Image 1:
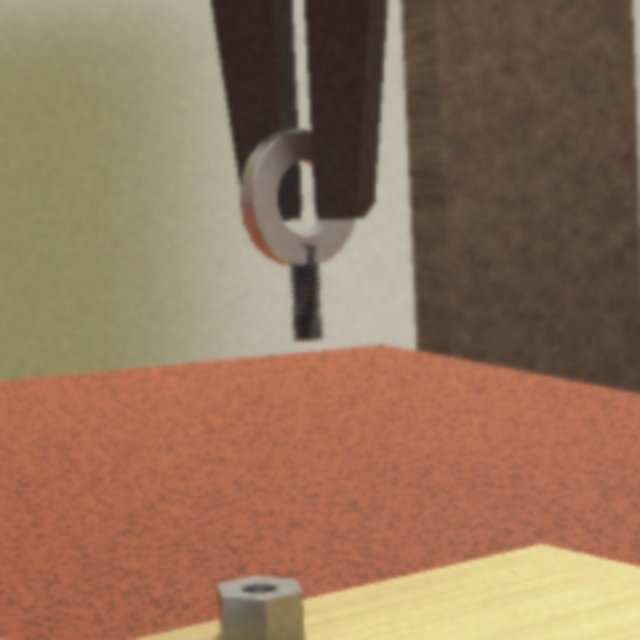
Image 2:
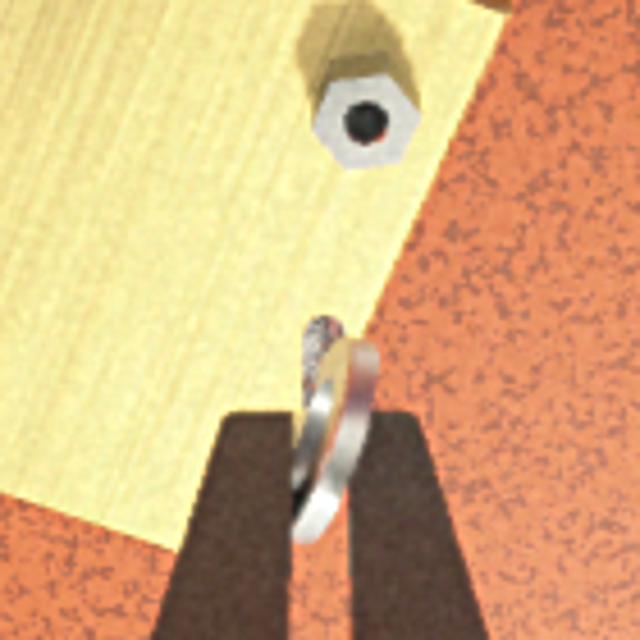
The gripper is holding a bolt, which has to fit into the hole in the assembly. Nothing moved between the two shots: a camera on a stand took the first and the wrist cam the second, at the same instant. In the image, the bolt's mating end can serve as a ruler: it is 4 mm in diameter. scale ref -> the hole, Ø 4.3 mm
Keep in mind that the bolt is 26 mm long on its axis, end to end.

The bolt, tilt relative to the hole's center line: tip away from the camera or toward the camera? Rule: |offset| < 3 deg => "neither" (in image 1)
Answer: neither
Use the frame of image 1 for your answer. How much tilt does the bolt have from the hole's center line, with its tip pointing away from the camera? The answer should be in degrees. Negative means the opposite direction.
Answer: 0
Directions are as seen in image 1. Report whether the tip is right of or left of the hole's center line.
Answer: Right
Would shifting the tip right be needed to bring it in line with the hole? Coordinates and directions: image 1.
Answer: No
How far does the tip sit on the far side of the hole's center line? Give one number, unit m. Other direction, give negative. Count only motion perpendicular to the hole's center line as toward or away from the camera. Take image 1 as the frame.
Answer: +0.004
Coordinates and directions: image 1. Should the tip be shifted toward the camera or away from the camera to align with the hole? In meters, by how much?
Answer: 0.004 m toward
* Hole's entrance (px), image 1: (259, 587)
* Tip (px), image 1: (308, 339)
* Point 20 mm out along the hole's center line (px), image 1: (251, 424)
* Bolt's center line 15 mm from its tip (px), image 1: (302, 217)
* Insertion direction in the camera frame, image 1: [0.06, 1.00, 0.05]
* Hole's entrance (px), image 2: (366, 123)
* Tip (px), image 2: (324, 332)
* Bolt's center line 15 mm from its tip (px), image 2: (325, 422)
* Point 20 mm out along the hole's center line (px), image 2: (370, 209)
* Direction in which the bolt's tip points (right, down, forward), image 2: [0.00, -0.36, 0.93]
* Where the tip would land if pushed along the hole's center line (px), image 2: (324, 191)
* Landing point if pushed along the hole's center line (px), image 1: (319, 577)
